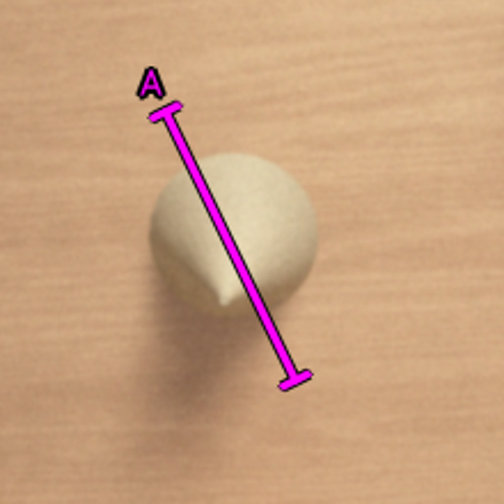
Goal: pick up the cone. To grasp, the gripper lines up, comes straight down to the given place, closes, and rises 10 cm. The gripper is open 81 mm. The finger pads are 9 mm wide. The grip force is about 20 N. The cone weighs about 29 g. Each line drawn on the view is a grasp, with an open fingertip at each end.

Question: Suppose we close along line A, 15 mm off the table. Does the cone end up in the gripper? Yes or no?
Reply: Yes
